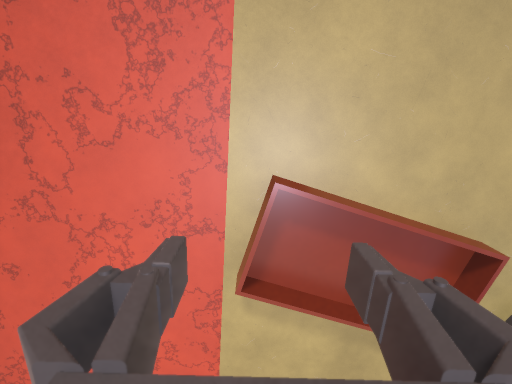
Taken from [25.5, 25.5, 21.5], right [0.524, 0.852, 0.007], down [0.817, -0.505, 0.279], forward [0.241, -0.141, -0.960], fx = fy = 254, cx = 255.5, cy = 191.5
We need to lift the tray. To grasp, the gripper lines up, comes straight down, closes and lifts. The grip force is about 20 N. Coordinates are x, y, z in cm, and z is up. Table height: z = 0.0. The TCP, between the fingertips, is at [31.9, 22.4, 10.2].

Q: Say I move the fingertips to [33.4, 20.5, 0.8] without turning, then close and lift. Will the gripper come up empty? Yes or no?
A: No
